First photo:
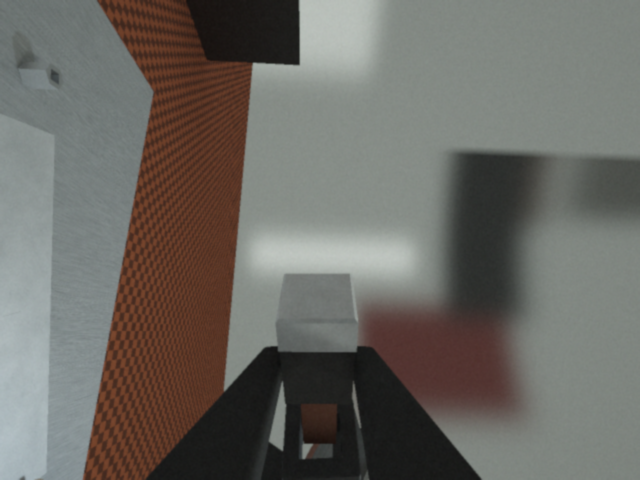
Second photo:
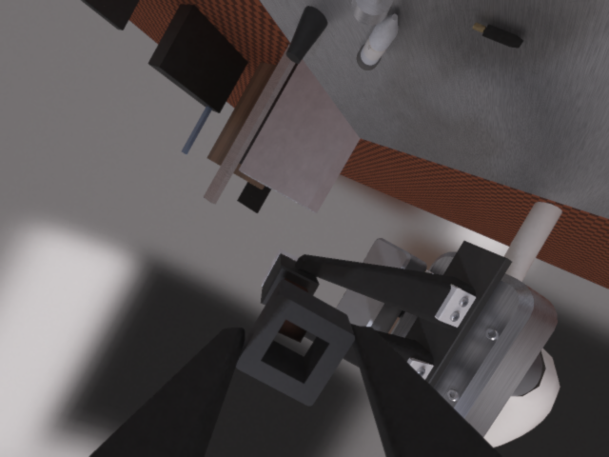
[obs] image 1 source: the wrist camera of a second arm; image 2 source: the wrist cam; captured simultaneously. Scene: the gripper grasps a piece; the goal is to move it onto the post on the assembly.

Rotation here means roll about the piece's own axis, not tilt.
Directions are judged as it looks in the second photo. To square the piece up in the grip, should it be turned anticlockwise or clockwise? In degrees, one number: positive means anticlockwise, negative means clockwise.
31
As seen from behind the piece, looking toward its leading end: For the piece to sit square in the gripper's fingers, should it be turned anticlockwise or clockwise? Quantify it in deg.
Anticlockwise, 31 degrees
